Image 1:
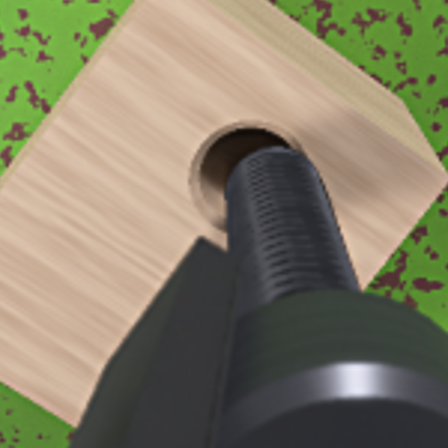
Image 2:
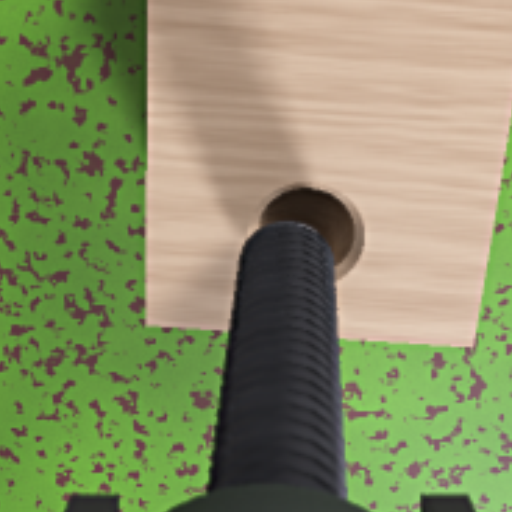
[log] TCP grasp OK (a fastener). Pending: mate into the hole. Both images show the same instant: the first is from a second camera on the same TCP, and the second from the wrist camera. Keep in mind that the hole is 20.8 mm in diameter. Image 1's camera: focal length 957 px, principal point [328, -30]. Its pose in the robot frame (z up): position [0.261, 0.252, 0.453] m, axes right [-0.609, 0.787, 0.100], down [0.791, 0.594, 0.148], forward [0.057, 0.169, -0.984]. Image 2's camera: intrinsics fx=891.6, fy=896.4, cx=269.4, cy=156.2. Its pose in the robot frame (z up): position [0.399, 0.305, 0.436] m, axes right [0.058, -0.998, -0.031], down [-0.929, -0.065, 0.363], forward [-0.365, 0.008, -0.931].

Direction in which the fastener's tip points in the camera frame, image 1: [-0.13, -0.12, 0.98]
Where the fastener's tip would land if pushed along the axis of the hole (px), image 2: [286, 246]
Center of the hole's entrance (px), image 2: [306, 236]

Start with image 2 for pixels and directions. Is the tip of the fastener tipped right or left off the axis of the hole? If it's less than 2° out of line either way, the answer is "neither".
neither

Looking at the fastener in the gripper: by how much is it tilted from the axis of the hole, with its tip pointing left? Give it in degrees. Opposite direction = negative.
-0.4
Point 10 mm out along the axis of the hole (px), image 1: [251, 198]
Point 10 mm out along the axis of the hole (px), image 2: [306, 259]
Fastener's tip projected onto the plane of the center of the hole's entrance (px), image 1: [273, 180]
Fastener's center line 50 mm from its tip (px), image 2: [279, 426]
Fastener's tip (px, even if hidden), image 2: [286, 261]

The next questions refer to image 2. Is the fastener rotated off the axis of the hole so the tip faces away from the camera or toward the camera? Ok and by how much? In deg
Toward, 2.1°

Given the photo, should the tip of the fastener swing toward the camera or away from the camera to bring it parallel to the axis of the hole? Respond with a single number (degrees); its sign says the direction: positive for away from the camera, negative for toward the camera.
+2.1
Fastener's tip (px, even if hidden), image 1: [274, 193]
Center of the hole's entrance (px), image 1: [250, 179]

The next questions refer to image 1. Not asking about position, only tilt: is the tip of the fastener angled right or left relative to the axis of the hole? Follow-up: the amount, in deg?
Left, 1.6°

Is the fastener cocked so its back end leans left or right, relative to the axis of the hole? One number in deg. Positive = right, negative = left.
+1.6
